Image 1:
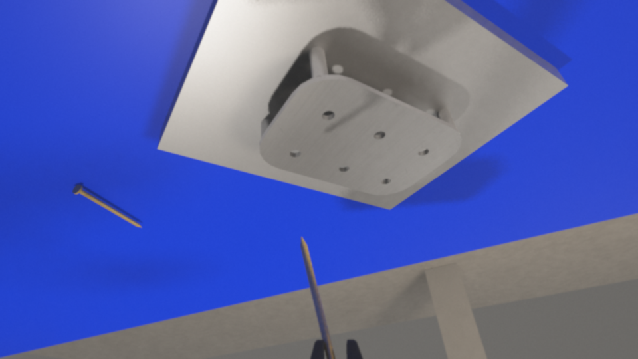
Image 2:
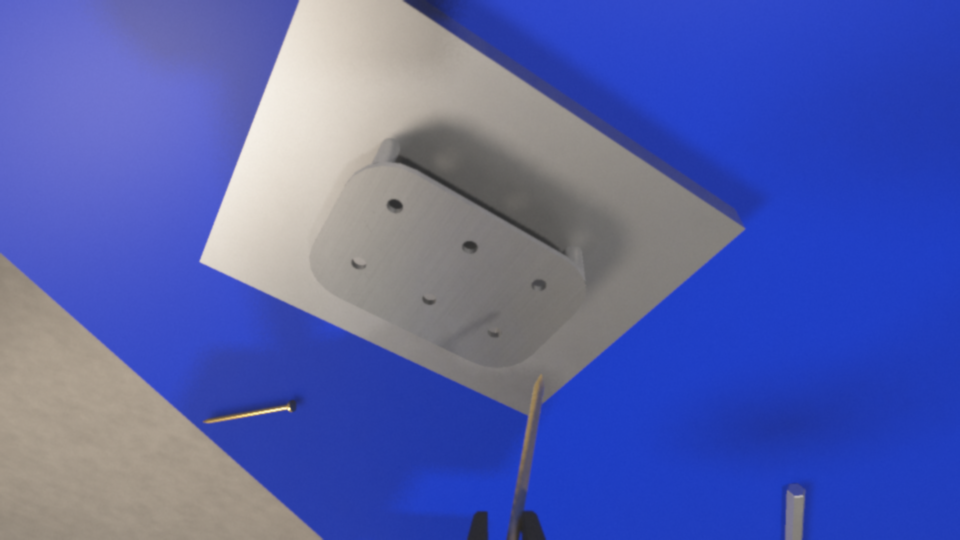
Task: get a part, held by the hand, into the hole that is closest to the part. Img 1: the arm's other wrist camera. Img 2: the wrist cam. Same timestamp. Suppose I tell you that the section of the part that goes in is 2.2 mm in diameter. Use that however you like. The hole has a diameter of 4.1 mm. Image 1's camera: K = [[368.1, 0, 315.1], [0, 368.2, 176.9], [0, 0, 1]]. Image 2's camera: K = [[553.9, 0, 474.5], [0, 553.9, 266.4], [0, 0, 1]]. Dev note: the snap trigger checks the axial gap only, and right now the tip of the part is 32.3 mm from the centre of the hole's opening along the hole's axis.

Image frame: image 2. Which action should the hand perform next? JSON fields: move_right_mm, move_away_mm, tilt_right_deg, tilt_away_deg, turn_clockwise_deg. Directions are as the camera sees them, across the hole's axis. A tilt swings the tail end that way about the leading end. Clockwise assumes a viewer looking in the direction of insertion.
{"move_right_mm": -0.1, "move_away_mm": 1.4, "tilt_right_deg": 9, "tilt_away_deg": -2, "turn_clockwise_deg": 0}
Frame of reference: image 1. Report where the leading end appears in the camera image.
(301, 236)
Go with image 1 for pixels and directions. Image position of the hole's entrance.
(295, 153)
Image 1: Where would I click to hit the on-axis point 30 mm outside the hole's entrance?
(300, 228)
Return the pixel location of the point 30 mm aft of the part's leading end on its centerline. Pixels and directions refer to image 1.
(325, 334)
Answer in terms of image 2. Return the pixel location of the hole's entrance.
(538, 285)
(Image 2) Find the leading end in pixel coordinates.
(541, 374)
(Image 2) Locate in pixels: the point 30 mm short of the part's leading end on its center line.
(518, 505)
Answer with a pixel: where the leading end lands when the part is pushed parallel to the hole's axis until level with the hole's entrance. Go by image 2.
(539, 281)
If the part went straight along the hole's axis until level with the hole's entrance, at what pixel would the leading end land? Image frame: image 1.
(295, 155)
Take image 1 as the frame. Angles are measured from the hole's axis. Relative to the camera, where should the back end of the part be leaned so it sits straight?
Away from the camera
